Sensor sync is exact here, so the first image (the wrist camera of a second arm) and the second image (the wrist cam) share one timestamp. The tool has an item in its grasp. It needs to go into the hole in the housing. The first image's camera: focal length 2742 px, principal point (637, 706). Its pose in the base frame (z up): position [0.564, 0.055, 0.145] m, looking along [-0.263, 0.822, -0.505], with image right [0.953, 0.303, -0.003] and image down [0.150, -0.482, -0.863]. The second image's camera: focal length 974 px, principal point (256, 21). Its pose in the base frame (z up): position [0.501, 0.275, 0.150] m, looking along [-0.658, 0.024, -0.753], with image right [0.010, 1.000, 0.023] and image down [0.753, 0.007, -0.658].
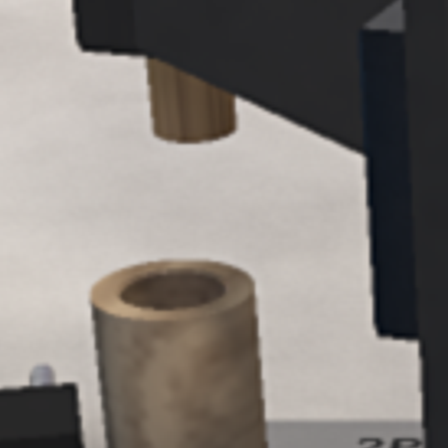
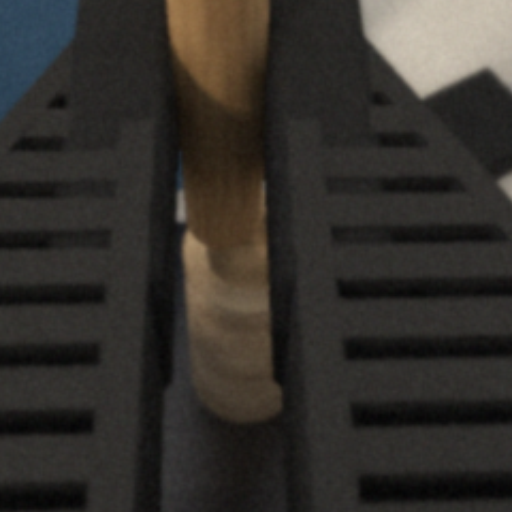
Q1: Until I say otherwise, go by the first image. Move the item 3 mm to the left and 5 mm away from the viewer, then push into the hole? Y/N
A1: Yes. It's already straight, so go ahead.
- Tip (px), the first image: (195, 129)
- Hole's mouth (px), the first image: (172, 288)
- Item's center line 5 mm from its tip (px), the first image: (190, 76)
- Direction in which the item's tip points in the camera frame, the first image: [0.01, 0.86, 0.51]
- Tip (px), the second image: (223, 214)
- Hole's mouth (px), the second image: (250, 248)
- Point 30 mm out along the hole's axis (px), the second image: (256, 95)
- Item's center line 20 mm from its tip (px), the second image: (220, 94)
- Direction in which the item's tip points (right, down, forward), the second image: [-0.01, 0.66, 0.75]
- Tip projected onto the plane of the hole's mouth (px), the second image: (224, 292)
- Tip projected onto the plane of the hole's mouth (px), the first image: (210, 306)
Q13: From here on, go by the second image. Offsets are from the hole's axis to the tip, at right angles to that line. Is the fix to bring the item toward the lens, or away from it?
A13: Away from the lens, 5 mm.
